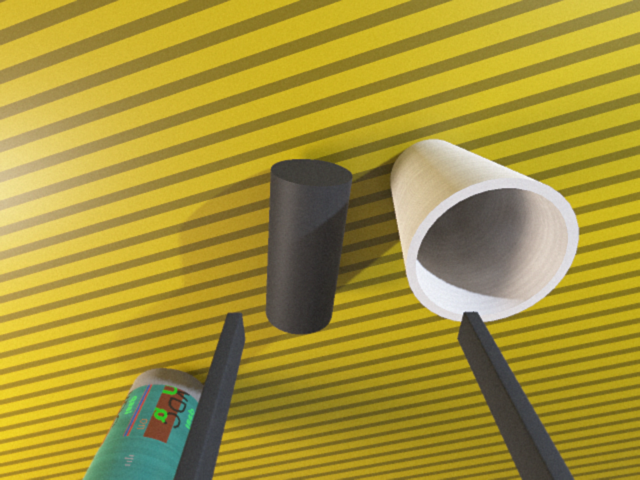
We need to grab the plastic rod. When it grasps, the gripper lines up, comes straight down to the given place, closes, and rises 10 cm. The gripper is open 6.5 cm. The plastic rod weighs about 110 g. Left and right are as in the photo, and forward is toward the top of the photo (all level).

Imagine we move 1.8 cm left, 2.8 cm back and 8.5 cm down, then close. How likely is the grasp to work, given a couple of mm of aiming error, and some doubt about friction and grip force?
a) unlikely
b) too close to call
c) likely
b

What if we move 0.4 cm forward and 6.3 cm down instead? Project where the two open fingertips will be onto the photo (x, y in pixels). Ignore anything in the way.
(268, 222) and (413, 221)

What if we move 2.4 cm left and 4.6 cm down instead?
(205, 248) and (363, 247)

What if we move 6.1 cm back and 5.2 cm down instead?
(274, 347) and (403, 346)

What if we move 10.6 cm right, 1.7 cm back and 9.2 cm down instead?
(473, 232) and (593, 232)

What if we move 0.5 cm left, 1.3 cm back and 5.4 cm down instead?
(256, 263) and (401, 263)

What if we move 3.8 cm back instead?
(255, 406) and (439, 405)

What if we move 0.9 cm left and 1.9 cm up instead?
(198, 374) and (449, 372)

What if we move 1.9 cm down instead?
(253, 286) and (439, 285)
